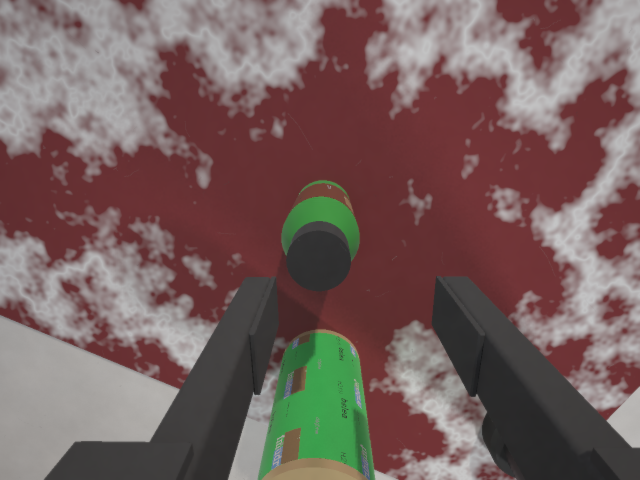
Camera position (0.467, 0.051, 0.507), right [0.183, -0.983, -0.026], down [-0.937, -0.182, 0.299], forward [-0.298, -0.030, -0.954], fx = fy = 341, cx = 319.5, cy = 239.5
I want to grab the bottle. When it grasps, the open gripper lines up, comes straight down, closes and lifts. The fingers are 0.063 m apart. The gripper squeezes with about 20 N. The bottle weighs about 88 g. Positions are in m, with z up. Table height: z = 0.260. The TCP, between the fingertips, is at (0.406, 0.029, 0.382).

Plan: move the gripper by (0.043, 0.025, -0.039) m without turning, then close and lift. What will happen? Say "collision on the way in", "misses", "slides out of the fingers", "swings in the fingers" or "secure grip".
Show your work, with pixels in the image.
Open fingertips: (251, 173) and (383, 172)
Their height above the table: 0.083 m
Way in: clear.
Between the pads: nothing. They close 0.006 m to the side of it.
Answer: misses

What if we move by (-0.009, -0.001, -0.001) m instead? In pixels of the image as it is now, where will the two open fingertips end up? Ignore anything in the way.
(278, 317) and (429, 318)

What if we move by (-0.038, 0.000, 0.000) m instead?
(265, 377) and (408, 378)

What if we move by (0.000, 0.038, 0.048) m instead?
(112, 359) and (345, 360)

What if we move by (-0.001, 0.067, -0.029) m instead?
(149, 249) and (278, 249)
